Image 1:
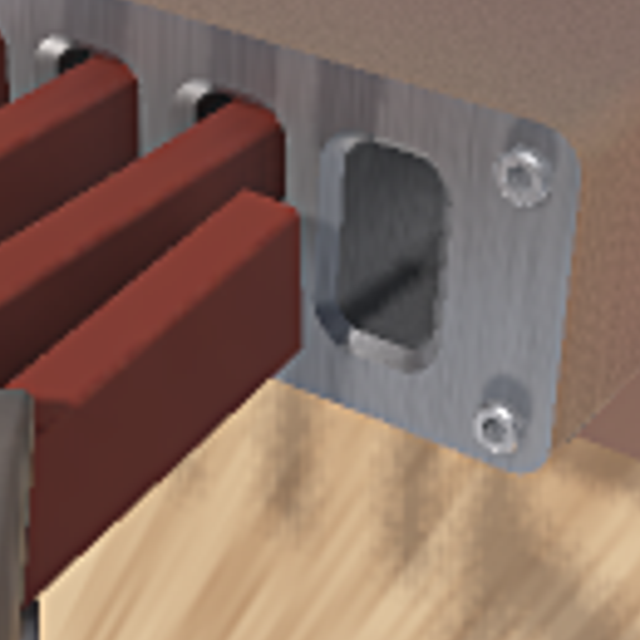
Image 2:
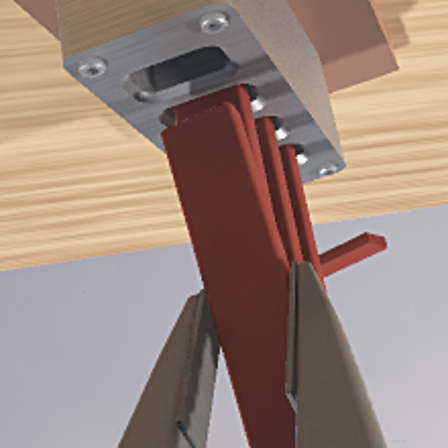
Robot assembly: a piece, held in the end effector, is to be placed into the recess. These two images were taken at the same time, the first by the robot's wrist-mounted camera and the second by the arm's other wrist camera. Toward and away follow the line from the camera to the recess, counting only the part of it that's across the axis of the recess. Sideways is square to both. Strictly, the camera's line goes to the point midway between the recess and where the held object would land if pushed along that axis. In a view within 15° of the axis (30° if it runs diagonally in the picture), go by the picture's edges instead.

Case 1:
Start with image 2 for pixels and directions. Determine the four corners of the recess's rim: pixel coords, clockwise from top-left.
(124, 80), (216, 47), (235, 71), (148, 102)
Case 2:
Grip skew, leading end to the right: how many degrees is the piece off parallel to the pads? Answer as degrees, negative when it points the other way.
-6.1
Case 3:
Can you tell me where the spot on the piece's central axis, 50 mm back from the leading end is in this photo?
(259, 318)
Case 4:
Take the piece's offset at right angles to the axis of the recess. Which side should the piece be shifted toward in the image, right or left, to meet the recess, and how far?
Left, 2 mm
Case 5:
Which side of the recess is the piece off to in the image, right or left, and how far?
Right, 2 mm
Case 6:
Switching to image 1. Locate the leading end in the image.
(276, 268)
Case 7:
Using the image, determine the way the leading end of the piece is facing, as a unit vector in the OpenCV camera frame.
[0.60, -0.51, 0.61]
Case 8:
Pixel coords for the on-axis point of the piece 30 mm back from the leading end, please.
(92, 430)
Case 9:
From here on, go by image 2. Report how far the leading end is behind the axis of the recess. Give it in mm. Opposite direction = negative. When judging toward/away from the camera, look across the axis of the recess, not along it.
6
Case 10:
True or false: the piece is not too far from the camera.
False
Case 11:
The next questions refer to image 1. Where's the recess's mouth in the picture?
(380, 253)
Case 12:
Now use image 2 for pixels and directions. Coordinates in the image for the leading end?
(199, 120)
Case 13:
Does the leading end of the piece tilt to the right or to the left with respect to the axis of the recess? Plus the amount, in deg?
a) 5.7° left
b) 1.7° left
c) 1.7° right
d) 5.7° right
a
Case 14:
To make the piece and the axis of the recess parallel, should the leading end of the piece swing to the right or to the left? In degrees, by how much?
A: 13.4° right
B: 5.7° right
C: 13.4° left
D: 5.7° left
B
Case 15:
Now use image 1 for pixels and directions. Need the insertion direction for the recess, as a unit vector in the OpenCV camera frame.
[0.61, -0.42, 0.67]
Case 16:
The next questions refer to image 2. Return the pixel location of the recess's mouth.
(180, 75)
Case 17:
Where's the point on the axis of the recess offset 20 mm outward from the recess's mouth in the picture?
(194, 153)
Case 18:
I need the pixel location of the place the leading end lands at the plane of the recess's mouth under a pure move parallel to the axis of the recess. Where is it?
(193, 88)
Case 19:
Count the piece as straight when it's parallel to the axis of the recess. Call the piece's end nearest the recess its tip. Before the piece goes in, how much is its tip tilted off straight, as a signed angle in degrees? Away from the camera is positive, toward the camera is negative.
+2.0°
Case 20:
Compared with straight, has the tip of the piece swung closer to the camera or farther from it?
farther
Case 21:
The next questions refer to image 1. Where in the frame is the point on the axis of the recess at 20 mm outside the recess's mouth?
(268, 338)
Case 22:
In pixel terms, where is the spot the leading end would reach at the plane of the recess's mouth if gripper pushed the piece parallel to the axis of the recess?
(323, 234)
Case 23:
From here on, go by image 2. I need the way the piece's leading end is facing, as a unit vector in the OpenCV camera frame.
[-0.31, -0.87, 0.39]
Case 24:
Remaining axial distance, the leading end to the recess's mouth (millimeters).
9 mm
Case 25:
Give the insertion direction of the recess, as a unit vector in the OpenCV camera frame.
[-0.21, -0.91, 0.37]
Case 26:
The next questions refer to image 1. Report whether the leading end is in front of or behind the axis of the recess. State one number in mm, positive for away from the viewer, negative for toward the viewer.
5
